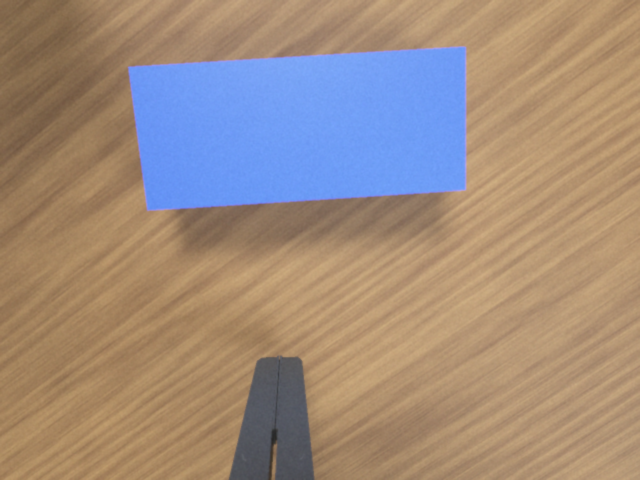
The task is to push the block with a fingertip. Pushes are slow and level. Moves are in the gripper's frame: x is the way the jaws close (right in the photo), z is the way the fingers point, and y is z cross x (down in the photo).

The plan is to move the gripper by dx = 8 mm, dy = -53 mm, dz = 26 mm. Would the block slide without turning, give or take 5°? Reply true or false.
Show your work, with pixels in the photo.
The push goes from (280, 363) to (304, 156).
In the photo, it goes mostly up.
The center of mass is at (303, 133).
The push's line passes through the center of mass.
Pushing up, through the center of mass, slides it with almost no turn.
Answer: true
